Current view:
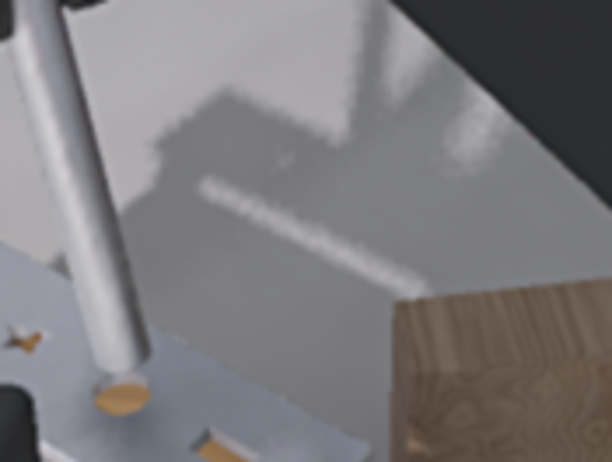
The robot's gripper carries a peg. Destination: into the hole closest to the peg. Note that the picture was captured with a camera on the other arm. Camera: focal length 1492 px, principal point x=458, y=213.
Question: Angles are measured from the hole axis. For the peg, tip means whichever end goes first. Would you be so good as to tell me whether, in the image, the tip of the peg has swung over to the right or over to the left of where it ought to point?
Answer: It has swung 6° over to the right.
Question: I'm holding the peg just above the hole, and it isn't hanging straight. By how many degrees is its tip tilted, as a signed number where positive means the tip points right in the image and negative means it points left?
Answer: 6°
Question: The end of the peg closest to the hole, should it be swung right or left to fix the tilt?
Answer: It should be swung left.
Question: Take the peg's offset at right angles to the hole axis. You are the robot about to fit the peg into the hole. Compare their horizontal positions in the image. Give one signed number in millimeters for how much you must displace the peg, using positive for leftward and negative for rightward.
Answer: +1 mm
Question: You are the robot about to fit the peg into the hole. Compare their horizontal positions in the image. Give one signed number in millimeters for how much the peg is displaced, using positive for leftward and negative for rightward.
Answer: -1 mm
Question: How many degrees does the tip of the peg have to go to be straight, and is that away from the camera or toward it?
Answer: 13°, away from the camera
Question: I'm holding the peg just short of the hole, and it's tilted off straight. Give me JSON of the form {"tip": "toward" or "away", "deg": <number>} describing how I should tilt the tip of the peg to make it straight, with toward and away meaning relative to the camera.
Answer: {"tip": "away", "deg": 13}
